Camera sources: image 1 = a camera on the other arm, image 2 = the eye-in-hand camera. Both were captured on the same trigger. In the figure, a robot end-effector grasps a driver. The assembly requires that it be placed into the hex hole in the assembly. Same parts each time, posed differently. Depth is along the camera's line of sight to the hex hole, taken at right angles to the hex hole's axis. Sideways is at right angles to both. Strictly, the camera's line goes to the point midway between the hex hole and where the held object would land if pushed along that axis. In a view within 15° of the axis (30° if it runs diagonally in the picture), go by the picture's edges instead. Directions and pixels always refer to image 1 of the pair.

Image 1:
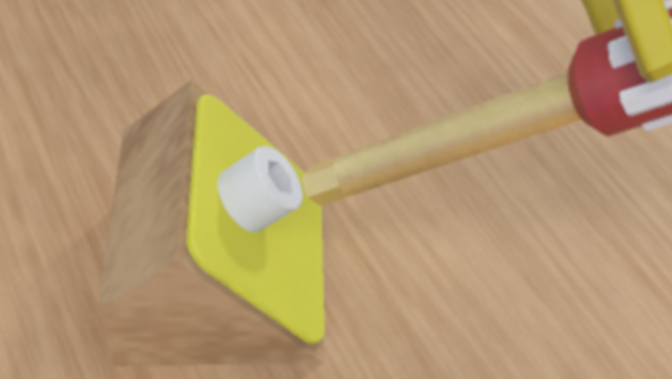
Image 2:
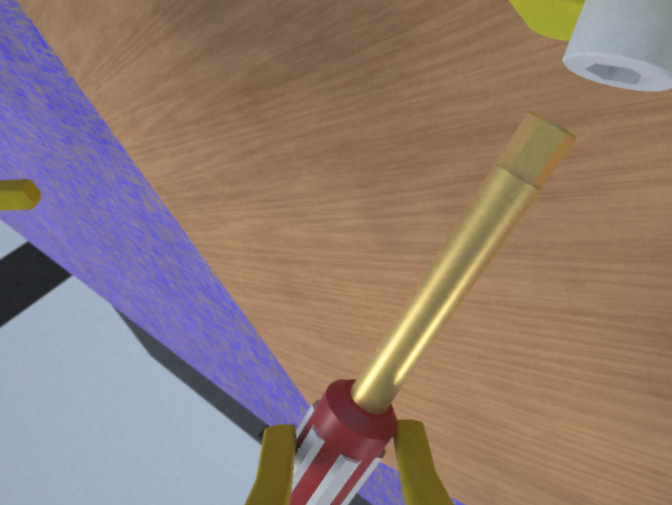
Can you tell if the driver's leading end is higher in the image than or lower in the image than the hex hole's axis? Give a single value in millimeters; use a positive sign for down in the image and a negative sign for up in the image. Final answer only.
6
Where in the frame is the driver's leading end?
x=313, y=187
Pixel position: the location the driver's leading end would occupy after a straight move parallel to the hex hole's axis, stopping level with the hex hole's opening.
x=286, y=203

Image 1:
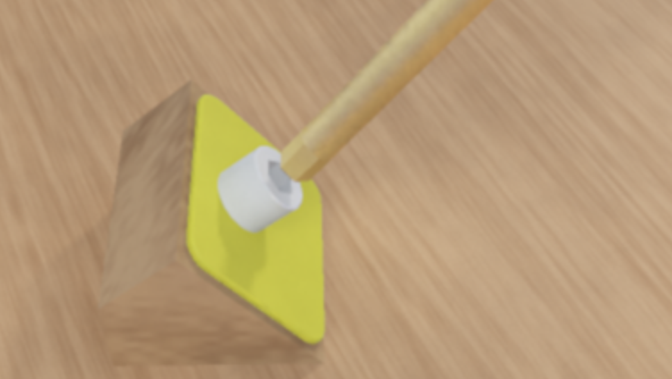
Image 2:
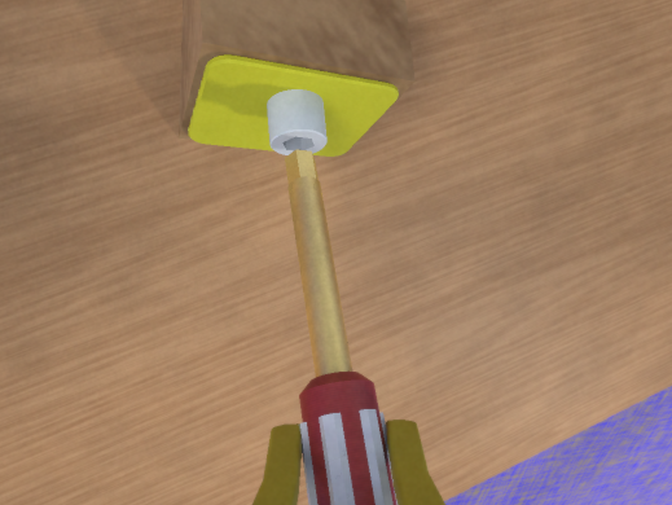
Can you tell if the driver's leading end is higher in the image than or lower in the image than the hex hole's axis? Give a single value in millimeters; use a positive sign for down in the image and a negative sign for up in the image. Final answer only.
0
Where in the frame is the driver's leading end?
x=293, y=168
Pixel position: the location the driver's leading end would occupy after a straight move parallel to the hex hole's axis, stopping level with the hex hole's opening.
x=280, y=177

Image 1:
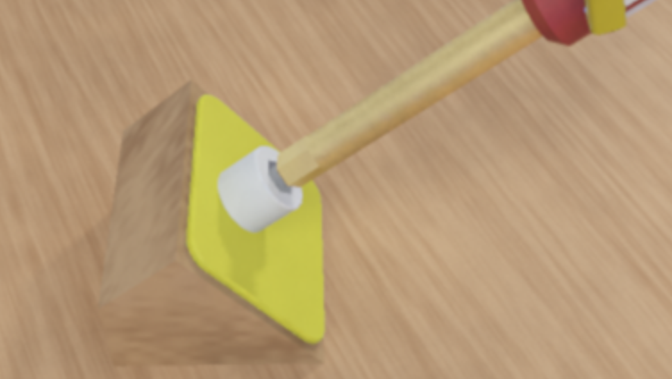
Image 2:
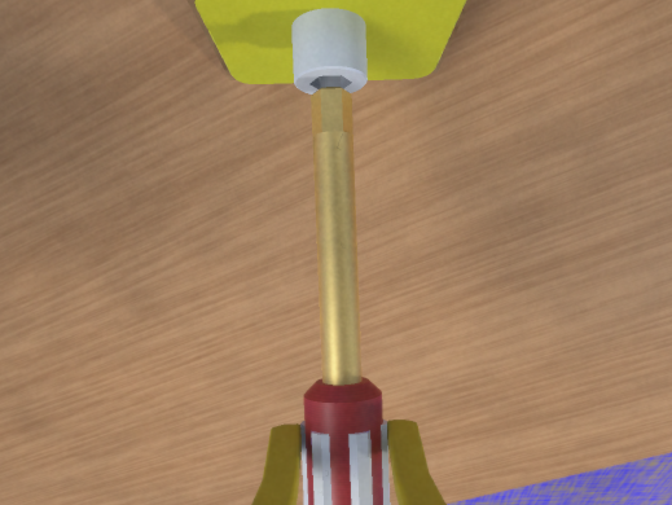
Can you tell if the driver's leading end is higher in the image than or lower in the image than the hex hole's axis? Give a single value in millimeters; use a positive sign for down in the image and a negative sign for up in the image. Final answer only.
0
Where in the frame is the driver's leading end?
x=286, y=172
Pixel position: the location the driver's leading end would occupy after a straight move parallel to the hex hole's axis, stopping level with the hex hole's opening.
x=279, y=177

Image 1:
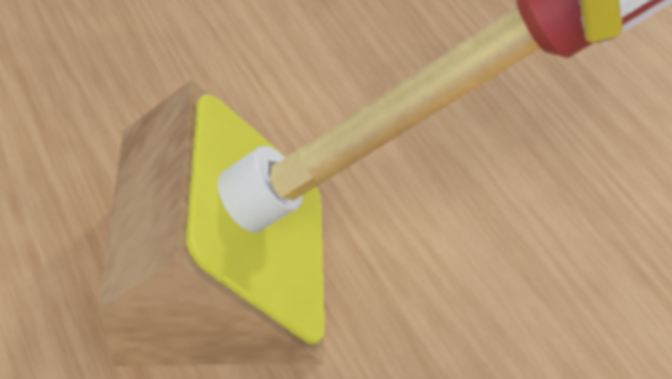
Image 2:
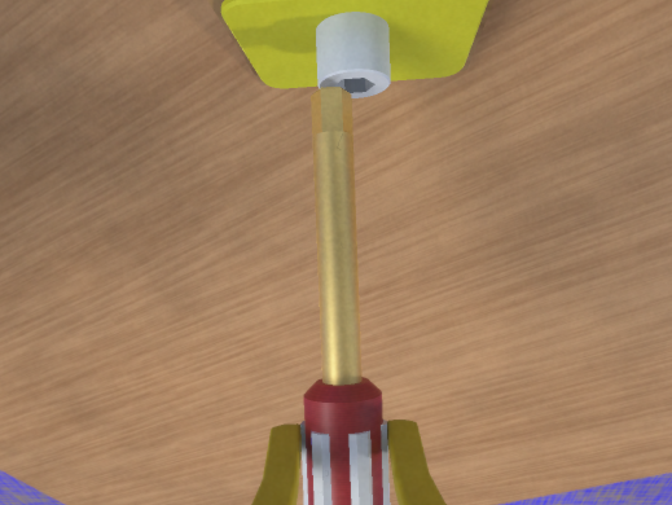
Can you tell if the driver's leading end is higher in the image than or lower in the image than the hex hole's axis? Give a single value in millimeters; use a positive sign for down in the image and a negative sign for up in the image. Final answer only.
2
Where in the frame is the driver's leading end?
x=280, y=185
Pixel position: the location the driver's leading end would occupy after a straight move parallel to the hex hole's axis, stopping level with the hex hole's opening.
x=274, y=188
